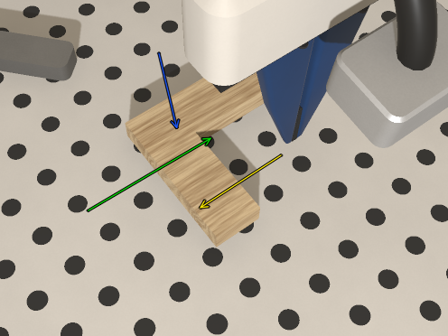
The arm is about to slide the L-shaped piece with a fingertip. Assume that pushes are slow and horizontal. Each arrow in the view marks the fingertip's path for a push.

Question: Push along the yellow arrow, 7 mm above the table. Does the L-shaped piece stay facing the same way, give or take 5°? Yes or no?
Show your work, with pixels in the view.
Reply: The push goes from [281, 155] to [200, 207].
In the view, it goes mostly left.
The center of mass is at [201, 141].
The push's line passes below the center of mass.
Pushing left, below the center of mass, turns it clockwise.
Answer: No
